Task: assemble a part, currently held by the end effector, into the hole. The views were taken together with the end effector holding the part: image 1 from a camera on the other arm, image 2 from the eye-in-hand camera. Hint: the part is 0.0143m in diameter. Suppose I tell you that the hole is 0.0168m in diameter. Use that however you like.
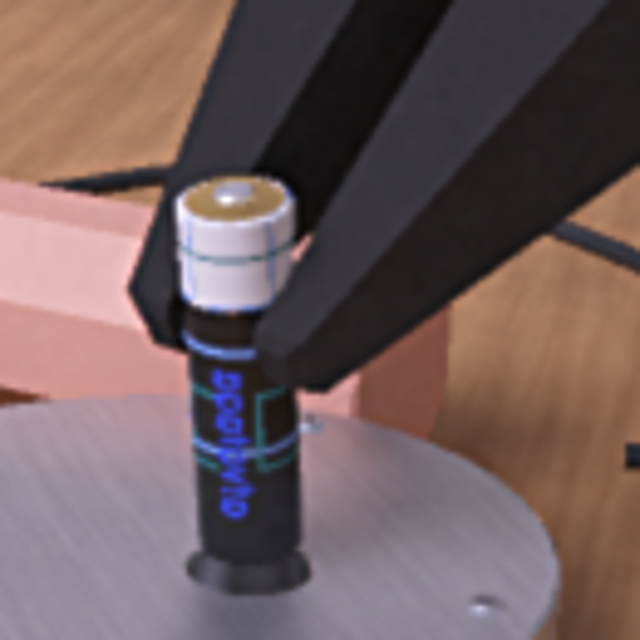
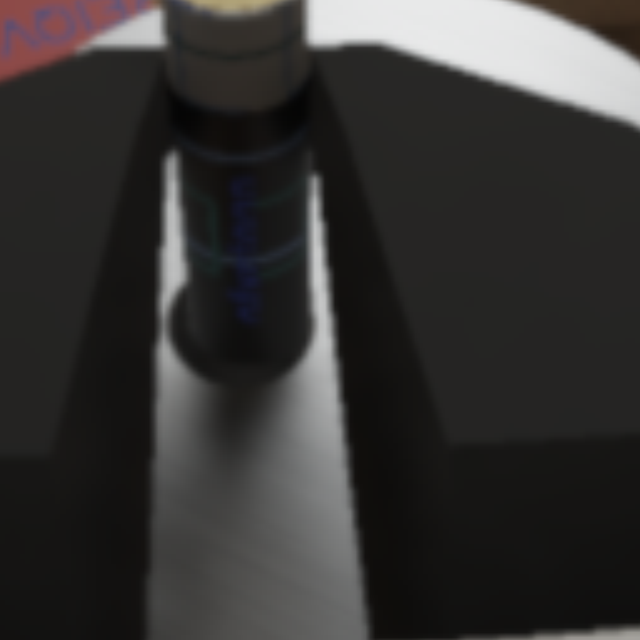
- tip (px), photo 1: [251, 539]
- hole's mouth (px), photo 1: [249, 567]
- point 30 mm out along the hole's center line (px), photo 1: [256, 359]
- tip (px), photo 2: [251, 319]
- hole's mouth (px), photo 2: [240, 322]
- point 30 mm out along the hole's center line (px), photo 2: [235, 162]
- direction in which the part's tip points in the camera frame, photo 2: [-0.04, 0.80, 0.60]
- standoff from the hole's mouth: 3 mm
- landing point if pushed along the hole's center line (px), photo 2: [251, 334]
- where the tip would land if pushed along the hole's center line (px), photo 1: [250, 560]
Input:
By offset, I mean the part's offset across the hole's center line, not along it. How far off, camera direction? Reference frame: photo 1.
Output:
2 mm too far from the camera.
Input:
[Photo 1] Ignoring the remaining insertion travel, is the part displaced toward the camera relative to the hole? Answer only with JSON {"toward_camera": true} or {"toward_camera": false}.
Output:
{"toward_camera": false}
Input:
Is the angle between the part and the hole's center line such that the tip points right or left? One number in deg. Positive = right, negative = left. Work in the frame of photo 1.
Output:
4.0
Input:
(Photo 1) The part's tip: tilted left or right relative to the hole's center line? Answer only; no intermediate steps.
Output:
right
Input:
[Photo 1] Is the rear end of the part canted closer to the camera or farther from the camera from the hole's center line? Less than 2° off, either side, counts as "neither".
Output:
closer
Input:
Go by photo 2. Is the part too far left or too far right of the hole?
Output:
right
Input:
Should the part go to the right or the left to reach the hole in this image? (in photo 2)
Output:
The left
